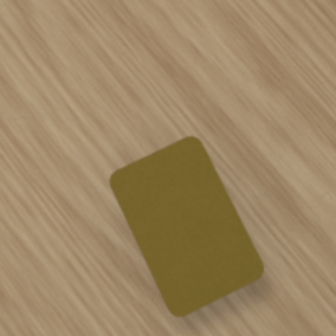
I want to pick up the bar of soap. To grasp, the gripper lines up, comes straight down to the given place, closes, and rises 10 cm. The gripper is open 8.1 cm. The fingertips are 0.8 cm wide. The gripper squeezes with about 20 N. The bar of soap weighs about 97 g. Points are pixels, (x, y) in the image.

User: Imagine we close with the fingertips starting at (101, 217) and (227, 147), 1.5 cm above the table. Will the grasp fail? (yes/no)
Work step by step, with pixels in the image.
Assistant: Way in: clear.
The fingers overlap it by 1.1 cm from their tips.
Width at the pads: 5.5 cm
Once gripped, the pads press on it head-on.
Weight: about 97 g
Center of mass: (185, 226), 2.7 cm horizontally from the middle of where it's gripped
The pads can hold that.
Answer: no
